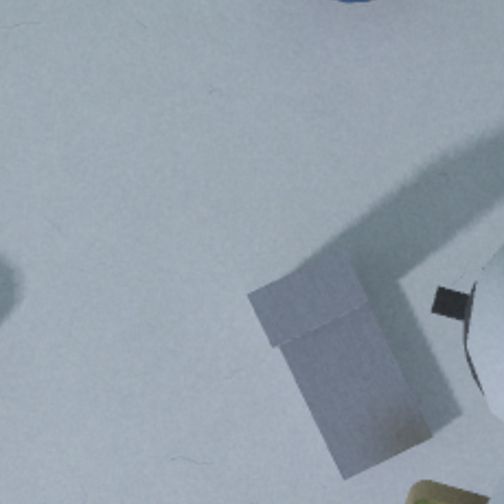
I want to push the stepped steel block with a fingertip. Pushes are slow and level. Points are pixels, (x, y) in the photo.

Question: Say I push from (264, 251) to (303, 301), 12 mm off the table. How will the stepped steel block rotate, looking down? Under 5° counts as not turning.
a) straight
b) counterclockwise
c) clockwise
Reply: a
